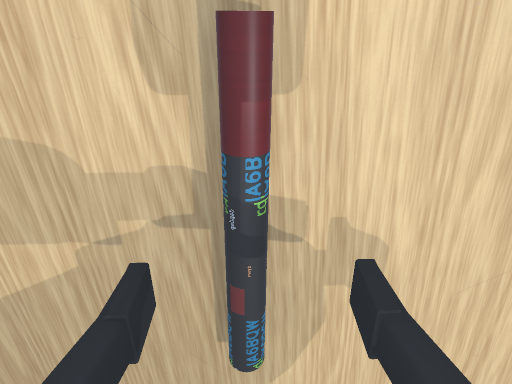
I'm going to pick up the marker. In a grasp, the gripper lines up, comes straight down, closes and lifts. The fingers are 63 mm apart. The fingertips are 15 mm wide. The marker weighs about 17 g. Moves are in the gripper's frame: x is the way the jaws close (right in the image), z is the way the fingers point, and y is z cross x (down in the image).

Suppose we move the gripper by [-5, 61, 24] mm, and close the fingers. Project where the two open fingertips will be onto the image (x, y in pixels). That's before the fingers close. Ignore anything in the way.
[173, 352] and [312, 350]

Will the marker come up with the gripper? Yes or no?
Yes

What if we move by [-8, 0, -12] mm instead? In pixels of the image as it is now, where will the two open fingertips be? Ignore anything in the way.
[116, 312] and [335, 308]

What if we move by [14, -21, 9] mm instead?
[194, 213] and [394, 210]

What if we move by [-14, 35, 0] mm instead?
[127, 360] and [302, 356]

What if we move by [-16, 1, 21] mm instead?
[124, 249] and [295, 246]
